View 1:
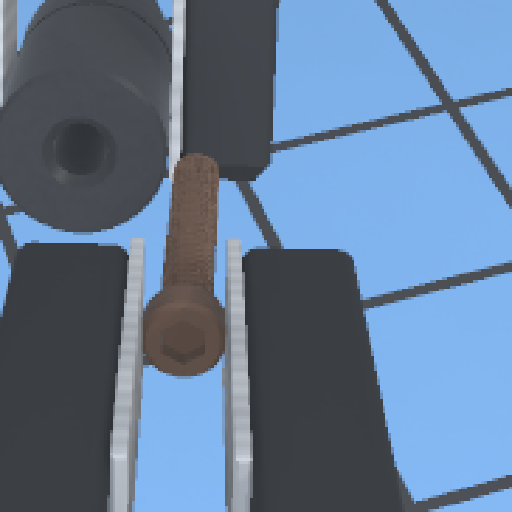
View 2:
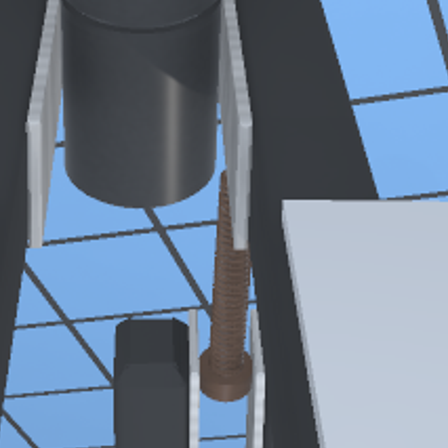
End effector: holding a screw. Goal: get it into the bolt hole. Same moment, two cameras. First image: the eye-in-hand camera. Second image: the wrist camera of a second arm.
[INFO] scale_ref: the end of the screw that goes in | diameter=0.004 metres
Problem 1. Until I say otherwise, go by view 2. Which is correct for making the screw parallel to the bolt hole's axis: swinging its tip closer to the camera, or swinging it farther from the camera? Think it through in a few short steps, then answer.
Tip at (239,176)
20 mm back along its center line: (228,320)
If it were straight, that would be at (232,327)
The difference has a component of 6.9 px farther from the camera
At about 6.29 px/mm, that's 6.9 / 6.29 = 1.1 mm
Its tail end leans asin(1.1 / 20) = 3° that way, so its tip points closer to the camera
Answer: Farther
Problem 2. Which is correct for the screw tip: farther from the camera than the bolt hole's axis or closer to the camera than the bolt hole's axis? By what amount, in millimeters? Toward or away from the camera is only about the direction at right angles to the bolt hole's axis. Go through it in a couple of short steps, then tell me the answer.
View 2: tip at (239,176), bolt hole at (140,164)
View 1: tip at (196,173), bolt hole at (79,152)
Let g be the gap along the axis, d the offset away from view 2's camera, and s the offset to the right in view 2
s ≈ 10.0 mm
In view 2 it looks 1.1 mm out along the axis: 0.81 g - 0.58 d + 0.02 s = 1.1
In view 1 it looks -0.3 mm out along the axis: 0.35 g + 0.91 d - 0.21 s = -0.3
Solving: g = 2.0 mm, d = 1.2 mm
Answer: 1.2 mm farther
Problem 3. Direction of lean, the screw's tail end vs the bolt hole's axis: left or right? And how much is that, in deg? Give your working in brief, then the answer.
Tip at (239,176)
20 mm back along its center line: (228,320)
If it were straight, that would be at (232,327)
The difference has a component of 3.2 px left
At about 9.23 px/mm, that's 3.2 / 9.23 = 0.3 mm
Its tail end leans asin(0.3 / 20) = 1° that way, so its tip points right
Answer: 1° left
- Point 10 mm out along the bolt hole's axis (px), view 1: (71,195)
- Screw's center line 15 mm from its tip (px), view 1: (190,251)
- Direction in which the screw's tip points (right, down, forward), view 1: [0.01, -0.45, 0.89]
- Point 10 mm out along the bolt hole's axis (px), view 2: (139,244)
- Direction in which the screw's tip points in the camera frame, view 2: [0.03, -0.85, -0.53]
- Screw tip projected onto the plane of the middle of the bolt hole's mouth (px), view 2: (239,160)
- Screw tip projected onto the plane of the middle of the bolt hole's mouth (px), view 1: (196,165)
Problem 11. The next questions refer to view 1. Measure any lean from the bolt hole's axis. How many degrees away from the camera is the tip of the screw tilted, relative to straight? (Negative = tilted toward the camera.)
-3°
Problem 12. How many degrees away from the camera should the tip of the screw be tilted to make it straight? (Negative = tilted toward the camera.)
3°
